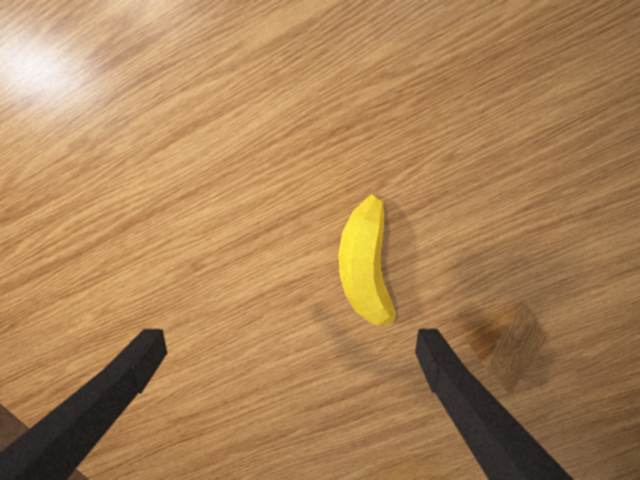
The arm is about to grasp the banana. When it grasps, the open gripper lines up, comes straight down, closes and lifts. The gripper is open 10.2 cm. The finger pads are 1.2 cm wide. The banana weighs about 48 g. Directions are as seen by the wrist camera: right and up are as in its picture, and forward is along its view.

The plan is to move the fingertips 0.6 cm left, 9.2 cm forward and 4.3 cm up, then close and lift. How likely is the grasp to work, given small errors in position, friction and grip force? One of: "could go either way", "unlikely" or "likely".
unlikely

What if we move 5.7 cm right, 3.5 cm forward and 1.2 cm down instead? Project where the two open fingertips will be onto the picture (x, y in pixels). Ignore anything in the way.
(309, 341) and (504, 341)

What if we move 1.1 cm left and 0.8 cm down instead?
(139, 361) and (389, 360)

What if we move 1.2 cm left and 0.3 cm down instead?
(135, 348) and (386, 348)
